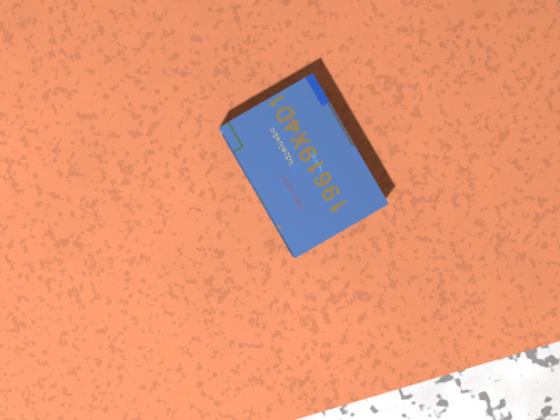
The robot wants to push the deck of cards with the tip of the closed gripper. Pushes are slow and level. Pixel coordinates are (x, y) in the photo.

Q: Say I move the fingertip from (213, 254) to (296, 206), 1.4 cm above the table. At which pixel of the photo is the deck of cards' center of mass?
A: (302, 165)

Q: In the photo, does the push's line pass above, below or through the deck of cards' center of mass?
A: Below it

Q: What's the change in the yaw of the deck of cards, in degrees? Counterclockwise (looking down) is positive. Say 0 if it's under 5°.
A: 19
